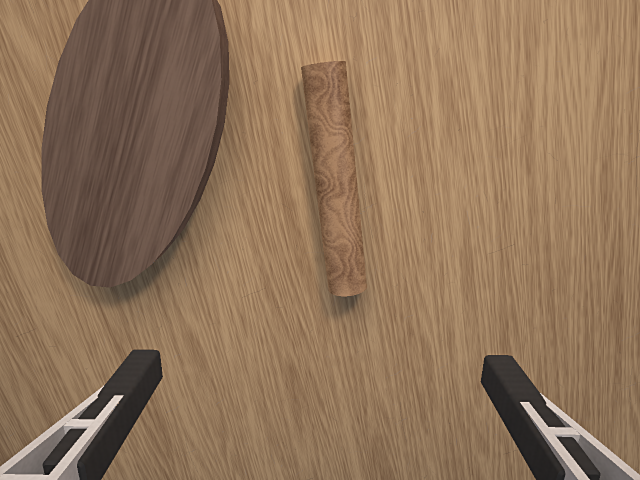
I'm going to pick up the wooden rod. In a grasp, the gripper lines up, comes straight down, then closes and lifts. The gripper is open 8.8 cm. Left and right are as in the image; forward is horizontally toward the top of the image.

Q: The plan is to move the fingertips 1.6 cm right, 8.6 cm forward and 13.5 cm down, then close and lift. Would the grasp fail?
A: No

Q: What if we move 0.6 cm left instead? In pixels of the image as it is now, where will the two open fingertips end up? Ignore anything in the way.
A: (138, 363) and (458, 368)

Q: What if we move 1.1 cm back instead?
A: (166, 398) and (477, 403)

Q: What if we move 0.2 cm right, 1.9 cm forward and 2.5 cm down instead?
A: (190, 266) and (466, 270)

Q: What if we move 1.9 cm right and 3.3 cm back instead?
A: (239, 459) and (534, 465)

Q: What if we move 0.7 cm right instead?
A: (187, 364) and (507, 369)

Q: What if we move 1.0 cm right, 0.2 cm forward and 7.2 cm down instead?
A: (244, 264) and (445, 267)

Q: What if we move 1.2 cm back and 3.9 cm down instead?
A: (204, 330) and (440, 333)

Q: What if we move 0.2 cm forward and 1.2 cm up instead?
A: (143, 383) and (500, 389)
